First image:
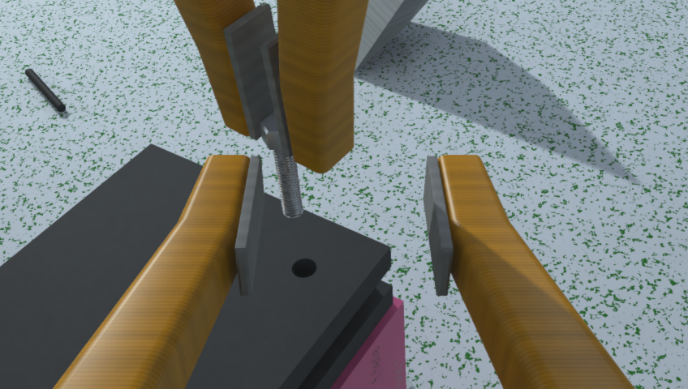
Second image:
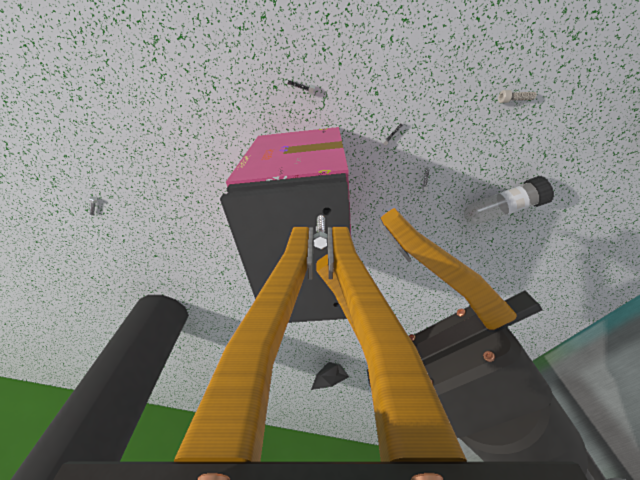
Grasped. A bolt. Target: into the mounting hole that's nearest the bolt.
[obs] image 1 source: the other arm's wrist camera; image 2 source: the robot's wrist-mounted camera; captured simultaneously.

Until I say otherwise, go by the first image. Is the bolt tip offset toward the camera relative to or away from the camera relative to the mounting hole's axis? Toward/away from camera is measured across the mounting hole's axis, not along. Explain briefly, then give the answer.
The first image: tip at (293, 211), mounting hole at (304, 268)
The second image: tip at (320, 218), mounting hole at (327, 211)
Let g be the gap along the axis, d the offset away from the first image's camera, and s the offset to the right in the first image
s ≈ -0.2 mm
In the first image it looks 11.1 mm out along the axis: 0.65 g + 0.76 d = 11.1
In the second image it looks 3.5 mm out along the axis: 0.49 g - 0.6 d - 0.63 s = 3.5
Solving: g = 12.1 mm, d = 4.3 mm
Answer: away
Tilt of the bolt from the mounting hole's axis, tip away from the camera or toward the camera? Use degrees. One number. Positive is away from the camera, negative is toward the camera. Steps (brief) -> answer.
If it were straight, the bolt would be seen about 45° from end-on
It's seen about 47° from end-on
Its back end leans 47 - 45 = 2° away from the camera, so its tip points toward the camera
Answer: -2
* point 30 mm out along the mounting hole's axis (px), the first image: (284, 155)
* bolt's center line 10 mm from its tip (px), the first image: (287, 172)
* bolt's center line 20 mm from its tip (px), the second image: (320, 240)
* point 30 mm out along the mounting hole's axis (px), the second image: (328, 243)
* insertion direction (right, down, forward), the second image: [0.00, -0.58, 0.81]
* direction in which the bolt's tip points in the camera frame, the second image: [0.01, -0.56, 0.83]
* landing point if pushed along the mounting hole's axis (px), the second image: (320, 207)
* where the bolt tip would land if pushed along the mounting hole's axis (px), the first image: (300, 252)
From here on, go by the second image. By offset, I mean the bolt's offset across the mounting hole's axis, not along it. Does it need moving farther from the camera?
Yes.
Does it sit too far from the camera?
No.
